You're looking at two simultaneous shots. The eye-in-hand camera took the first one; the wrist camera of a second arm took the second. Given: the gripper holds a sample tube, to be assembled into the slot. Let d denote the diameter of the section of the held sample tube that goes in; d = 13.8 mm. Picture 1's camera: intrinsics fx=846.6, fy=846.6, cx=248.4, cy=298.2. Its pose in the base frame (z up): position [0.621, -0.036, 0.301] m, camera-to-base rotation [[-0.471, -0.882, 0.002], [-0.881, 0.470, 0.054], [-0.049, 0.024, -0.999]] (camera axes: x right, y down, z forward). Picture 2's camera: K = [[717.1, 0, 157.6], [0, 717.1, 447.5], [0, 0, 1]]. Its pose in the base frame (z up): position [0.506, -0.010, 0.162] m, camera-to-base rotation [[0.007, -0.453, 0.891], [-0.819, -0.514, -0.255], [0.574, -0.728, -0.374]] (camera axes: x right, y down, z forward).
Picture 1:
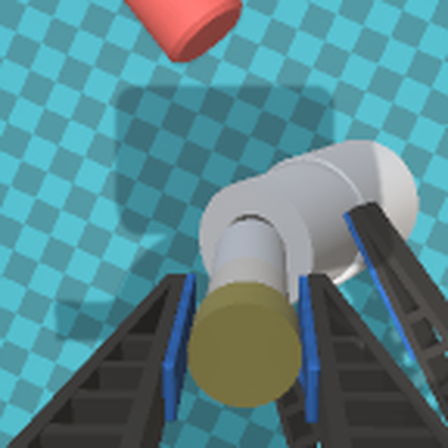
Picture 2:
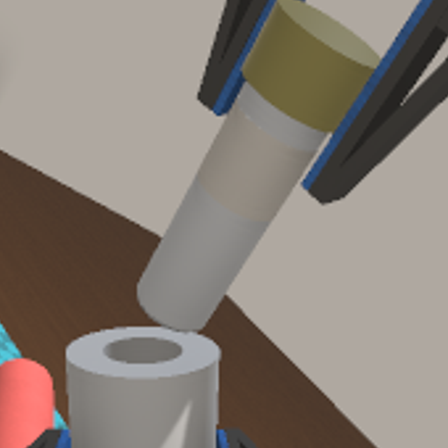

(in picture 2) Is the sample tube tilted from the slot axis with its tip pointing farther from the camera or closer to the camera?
farther

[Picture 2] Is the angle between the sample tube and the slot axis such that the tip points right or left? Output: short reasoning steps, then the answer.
Tip at (169, 307)
30 mm back along its center line: (257, 157)
If it were straight, that would be at (171, 121)
The difference has a component of 83.3 px right
At about 6.53 px/mm, that's 83.3 / 6.53 = 12.8 mm
Its rear end leans asin(12.8 / 30) = 25° that way, so its tip points left
So: left

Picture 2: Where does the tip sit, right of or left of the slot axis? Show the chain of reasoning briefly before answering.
Tip at (169, 307), slot at (142, 349)
Gap along the axis ≈ 8.1 mm
Pushed straight in, it lands at (169, 351)
Its miss has a component of 26.7 px right
Scale that way ≈ 5.49 px/mm
Offset = 26.7 / 5.49 = 4.9 mm
So: right

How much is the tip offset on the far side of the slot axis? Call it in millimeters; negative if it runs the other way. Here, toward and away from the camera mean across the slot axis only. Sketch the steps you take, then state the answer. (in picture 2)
Picture 2: tip at (169, 307), slot at (142, 349)
Picture 1: tip at (250, 252), slot at (253, 248)
Let g be the gap along the axis, d the offset away from picture 2's camera, and s the offset to the right in picture 2
s ≈ 4.9 mm
In picture 2 it looks 7.3 mm out along the axis: 0.94 g + 0.33 d - 0.01 s = 7.3
In picture 1 it looks 0.3 mm across the axis (down is positive): -1.0 d - 0.1 s = 0.3
Solving: g = 8.1 mm, d = -0.8 mm
So: -0.8

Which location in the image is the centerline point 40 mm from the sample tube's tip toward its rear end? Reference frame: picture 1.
(245, 332)

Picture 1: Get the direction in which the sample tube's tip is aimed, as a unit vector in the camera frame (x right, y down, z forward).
[0.02, -0.36, 0.93]

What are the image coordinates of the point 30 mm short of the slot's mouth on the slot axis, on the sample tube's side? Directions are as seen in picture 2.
(140, 175)

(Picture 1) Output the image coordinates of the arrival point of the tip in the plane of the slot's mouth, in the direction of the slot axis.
(272, 242)
